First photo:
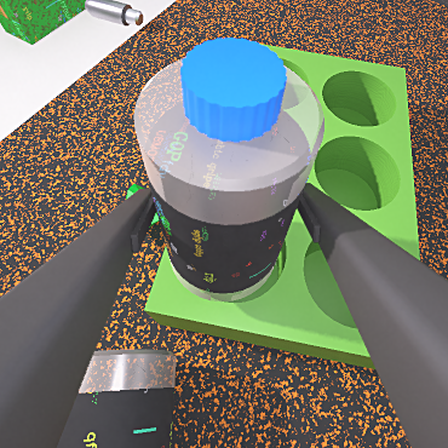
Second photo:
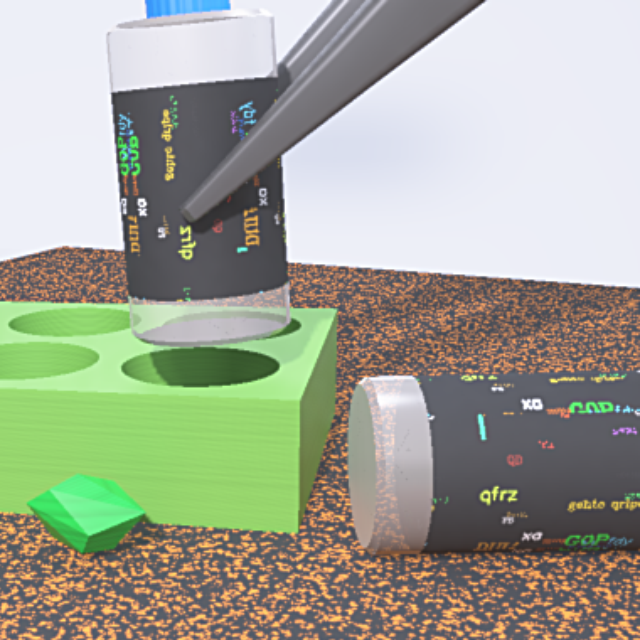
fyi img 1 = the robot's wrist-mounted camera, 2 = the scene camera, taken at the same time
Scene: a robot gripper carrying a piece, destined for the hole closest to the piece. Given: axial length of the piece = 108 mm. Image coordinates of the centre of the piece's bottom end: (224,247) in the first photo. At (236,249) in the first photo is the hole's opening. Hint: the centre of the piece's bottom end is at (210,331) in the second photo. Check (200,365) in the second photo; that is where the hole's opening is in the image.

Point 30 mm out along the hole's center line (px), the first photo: (236,226)
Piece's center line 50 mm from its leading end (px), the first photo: (227,193)
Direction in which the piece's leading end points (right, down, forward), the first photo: [-0.10, 0.60, 0.79]
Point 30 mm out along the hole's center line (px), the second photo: (198,275)
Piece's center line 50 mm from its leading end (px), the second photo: (199,173)
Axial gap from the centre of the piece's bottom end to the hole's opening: 13 mm
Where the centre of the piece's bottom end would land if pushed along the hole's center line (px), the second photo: (211,370)
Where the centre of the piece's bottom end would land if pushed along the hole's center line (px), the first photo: (224,255)

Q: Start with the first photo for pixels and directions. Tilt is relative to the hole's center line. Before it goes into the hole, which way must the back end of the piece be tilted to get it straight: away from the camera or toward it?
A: The back end must be tilted 3.3° toward the camera.

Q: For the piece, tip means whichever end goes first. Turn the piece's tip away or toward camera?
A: away

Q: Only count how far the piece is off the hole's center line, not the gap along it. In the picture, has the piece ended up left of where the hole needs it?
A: Yes

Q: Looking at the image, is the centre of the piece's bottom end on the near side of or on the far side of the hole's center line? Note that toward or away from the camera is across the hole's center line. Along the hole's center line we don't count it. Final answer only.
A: Near side

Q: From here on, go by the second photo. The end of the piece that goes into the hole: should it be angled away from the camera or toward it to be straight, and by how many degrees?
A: Away from the camera, 2.3°
